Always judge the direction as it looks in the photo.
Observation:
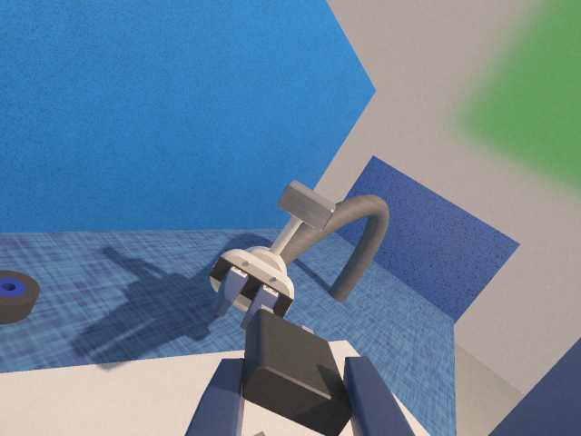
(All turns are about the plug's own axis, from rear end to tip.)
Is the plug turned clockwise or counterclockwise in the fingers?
clockwise
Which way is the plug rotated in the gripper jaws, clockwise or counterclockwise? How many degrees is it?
clockwise, 31 degrees
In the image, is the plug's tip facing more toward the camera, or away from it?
away
